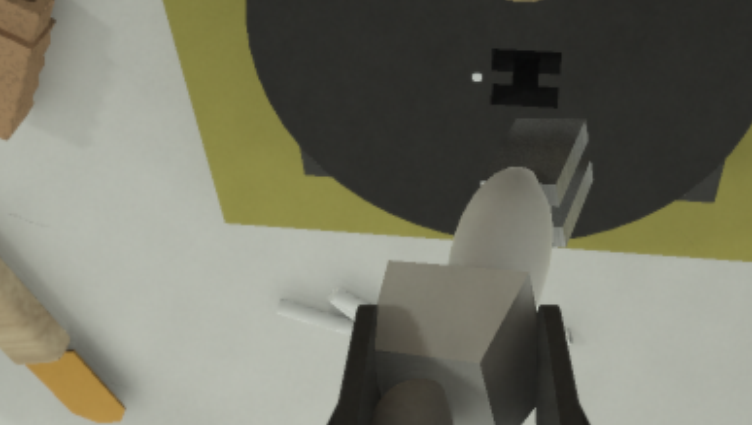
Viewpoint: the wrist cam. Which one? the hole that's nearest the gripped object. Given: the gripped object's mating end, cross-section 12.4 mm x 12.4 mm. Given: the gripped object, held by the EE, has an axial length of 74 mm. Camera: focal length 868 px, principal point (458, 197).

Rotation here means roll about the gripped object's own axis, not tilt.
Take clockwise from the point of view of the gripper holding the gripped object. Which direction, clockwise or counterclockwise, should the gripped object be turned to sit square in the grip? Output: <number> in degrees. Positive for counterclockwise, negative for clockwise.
-12
